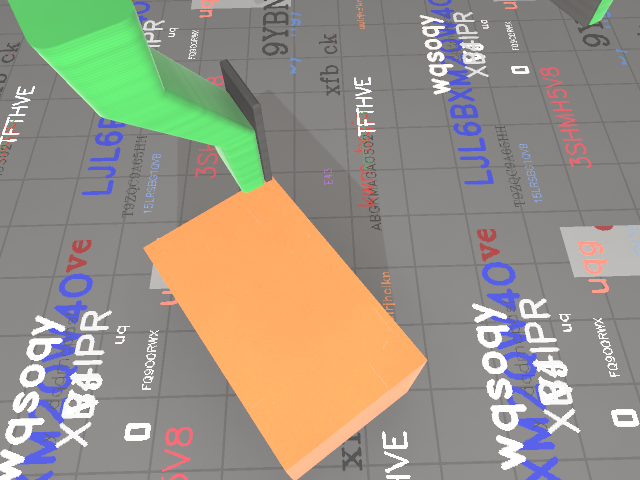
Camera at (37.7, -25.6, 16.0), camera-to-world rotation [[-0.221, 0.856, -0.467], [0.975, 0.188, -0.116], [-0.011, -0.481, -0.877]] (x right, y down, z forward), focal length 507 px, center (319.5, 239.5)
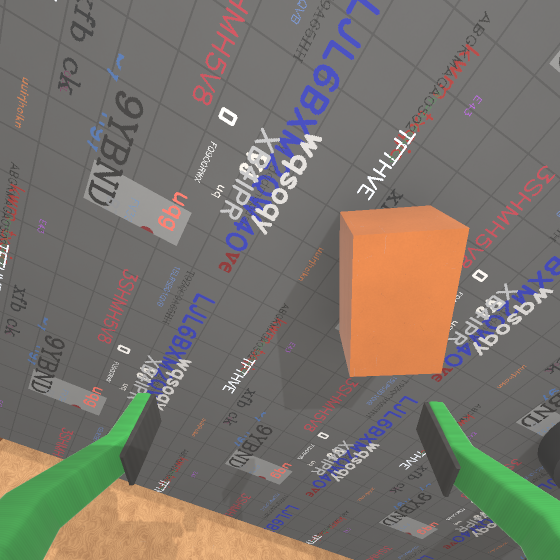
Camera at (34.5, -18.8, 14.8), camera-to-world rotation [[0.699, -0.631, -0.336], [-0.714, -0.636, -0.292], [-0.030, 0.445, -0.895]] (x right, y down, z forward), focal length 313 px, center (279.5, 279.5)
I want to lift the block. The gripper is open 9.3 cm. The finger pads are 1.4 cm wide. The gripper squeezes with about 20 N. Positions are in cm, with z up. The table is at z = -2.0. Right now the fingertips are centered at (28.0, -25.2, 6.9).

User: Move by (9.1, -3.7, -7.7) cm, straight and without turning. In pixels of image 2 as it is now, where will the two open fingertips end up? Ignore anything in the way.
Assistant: (373, 237) and (557, 240)

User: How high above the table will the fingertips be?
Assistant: 1.2 cm

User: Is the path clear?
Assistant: No

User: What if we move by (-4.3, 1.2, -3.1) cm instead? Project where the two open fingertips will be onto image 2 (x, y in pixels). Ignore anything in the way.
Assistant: (111, 385) and (303, 391)

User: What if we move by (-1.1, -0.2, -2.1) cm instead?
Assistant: (166, 383) and (381, 389)
